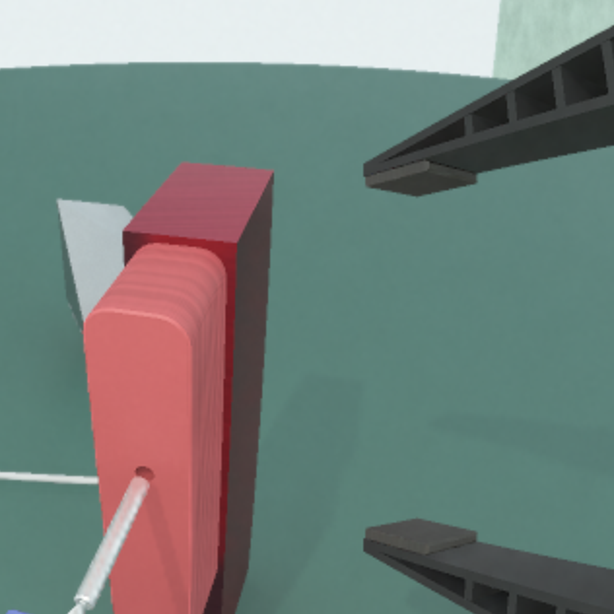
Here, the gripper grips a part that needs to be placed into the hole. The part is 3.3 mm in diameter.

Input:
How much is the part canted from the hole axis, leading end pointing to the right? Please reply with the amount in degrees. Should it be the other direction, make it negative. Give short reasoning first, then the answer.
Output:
Leading end at (140, 482)
20 mm back along its center line: (100, 568)
If it were straight, that would be at (99, 568)
The difference has a component of 0.7 px to the right
At about 6.59 px/mm, that's 0.7 / 6.59 = 0.1 mm
Its tail end leans asin(0.1 / 20) = 0° that way
Answer: 0
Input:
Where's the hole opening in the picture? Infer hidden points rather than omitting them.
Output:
(144, 473)
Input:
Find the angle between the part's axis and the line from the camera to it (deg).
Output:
47
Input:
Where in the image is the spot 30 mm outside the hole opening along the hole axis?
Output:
(80, 606)
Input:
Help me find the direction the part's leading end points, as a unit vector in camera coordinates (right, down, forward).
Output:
[0.29, -0.54, 0.79]
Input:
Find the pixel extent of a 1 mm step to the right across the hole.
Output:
5.8
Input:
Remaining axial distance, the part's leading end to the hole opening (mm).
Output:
2.2 mm
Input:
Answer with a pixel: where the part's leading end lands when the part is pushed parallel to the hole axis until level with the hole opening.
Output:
(144, 474)
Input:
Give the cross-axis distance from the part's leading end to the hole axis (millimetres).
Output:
0.1
